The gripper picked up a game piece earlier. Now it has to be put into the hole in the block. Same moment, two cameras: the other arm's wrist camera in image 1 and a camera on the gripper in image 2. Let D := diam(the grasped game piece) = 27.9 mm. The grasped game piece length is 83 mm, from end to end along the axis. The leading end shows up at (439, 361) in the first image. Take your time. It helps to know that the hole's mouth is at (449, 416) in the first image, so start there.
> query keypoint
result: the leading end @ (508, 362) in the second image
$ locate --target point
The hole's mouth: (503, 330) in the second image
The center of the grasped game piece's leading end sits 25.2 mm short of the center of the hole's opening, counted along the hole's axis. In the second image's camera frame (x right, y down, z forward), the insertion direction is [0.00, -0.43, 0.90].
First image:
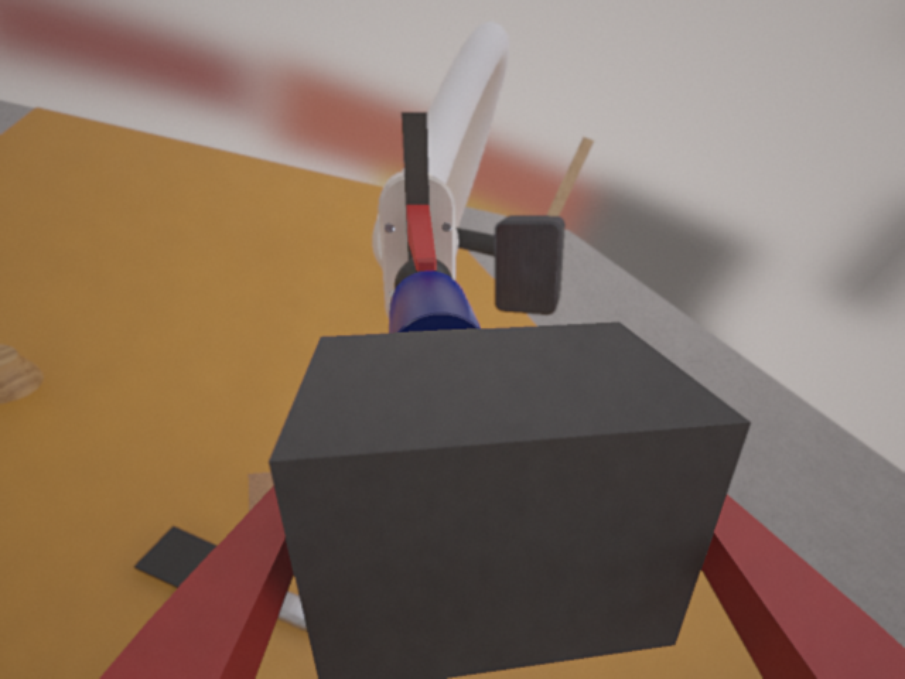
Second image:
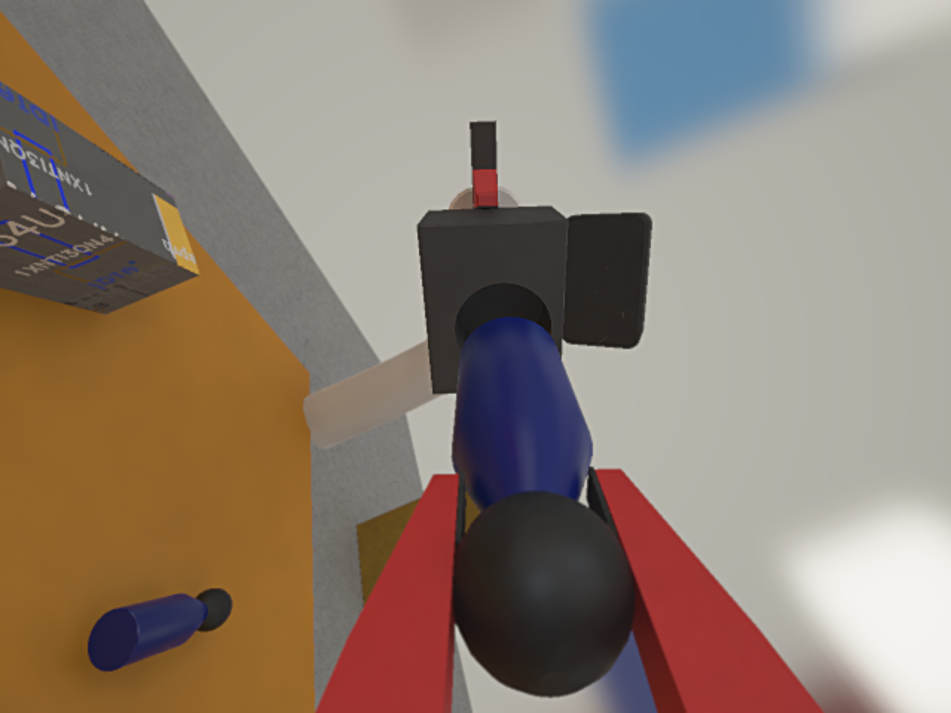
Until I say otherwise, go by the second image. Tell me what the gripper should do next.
It's lined up and straight, so push it straight in.
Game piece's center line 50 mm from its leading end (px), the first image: (427, 301)
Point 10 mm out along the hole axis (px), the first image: (444, 392)
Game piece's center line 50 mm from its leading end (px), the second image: (526, 484)
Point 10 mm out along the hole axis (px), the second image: (504, 342)
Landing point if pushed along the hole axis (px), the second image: (504, 329)
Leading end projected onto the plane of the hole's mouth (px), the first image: (450, 414)
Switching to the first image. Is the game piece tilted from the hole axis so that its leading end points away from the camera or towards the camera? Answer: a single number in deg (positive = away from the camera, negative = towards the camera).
0
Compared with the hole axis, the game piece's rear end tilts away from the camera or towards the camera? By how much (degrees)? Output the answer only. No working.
0°
